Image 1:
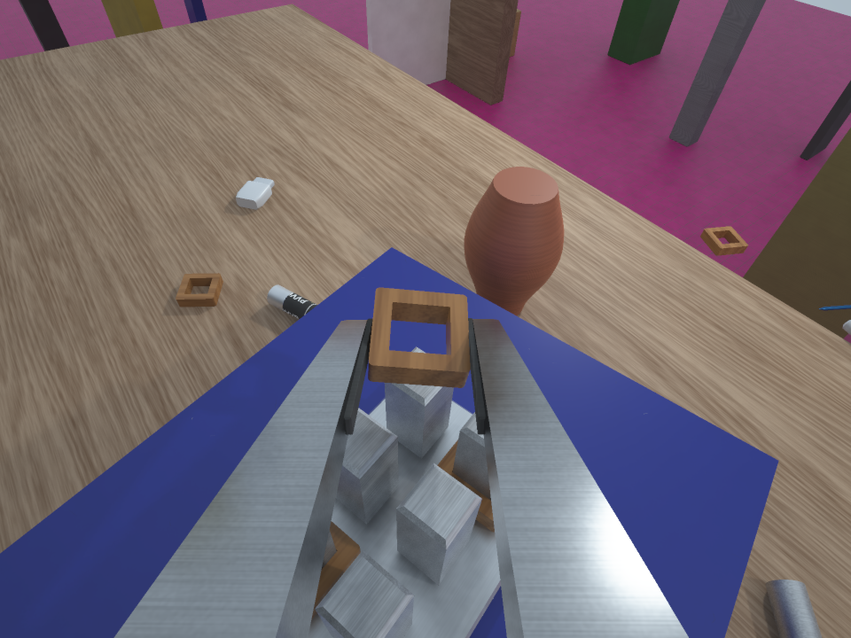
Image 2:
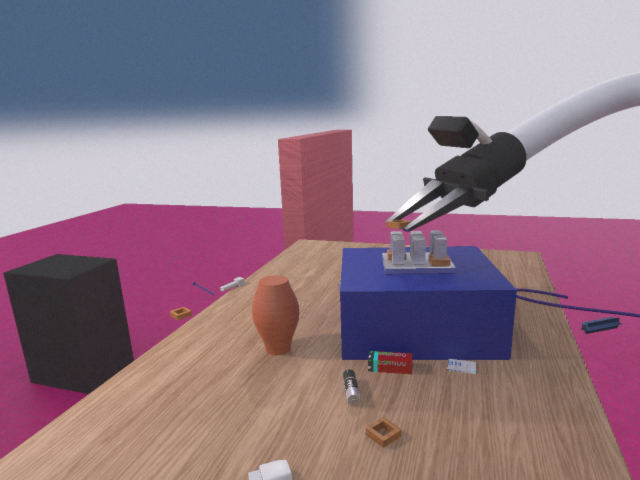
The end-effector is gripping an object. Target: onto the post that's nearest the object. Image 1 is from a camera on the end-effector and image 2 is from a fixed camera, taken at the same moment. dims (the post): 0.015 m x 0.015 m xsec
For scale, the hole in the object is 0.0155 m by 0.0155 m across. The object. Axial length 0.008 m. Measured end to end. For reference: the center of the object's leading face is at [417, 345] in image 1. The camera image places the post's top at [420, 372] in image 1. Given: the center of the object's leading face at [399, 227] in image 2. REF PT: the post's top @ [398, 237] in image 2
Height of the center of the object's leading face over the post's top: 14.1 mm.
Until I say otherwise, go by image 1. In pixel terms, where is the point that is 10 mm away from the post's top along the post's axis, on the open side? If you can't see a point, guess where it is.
[421, 351]
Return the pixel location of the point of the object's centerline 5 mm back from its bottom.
[419, 334]
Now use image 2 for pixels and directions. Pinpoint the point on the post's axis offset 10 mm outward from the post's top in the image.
[398, 230]
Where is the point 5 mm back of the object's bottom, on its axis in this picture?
[399, 223]
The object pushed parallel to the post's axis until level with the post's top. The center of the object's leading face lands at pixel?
[399, 237]
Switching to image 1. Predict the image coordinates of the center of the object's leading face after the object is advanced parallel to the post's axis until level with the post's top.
[416, 375]
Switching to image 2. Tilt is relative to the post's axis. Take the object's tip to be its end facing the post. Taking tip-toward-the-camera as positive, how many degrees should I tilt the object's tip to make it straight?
-6 degrees
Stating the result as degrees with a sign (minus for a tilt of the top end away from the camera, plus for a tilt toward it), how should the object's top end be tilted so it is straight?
+6°
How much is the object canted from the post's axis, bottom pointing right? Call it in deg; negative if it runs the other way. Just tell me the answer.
+1
